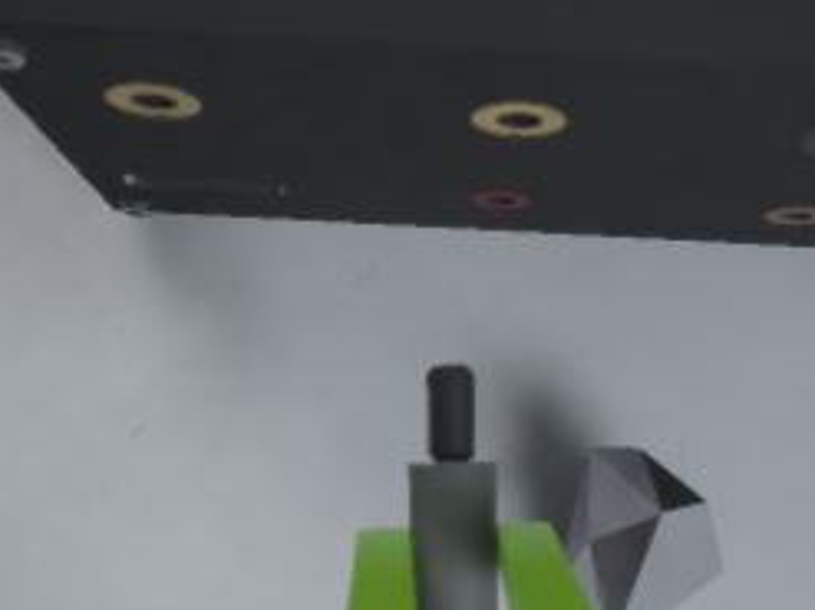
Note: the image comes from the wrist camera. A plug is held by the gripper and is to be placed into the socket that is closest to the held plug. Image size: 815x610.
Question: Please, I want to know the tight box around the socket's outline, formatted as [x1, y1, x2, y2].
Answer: [495, 112, 542, 128]

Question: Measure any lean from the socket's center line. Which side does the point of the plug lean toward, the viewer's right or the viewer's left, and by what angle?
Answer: The viewer's left, 4°

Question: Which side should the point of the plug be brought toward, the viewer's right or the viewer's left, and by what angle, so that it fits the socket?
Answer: The viewer's right, 4°

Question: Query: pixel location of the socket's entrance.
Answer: [518, 120]

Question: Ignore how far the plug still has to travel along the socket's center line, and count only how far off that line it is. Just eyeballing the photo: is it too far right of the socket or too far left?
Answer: It's too far left.

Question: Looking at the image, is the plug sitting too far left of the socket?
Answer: Yes

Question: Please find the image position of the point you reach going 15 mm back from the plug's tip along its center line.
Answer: [452, 497]

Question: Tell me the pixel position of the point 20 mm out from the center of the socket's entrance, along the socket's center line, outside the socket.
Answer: [510, 281]

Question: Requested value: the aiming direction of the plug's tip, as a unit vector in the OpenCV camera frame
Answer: [-0.02, -1.00, -0.01]

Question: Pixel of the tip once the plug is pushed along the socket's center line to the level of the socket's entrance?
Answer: [465, 90]

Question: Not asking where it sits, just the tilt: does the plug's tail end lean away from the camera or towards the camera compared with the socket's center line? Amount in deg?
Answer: 4° away

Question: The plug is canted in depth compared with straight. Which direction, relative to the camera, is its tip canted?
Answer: Toward the camera

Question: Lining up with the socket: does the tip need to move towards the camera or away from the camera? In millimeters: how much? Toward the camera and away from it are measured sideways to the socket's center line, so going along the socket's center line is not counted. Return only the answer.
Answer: 9 mm away

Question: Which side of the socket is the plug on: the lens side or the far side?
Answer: the lens side

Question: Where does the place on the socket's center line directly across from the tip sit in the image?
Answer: [505, 379]

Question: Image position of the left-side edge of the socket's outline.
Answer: [494, 119]

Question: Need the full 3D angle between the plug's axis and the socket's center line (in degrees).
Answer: 6
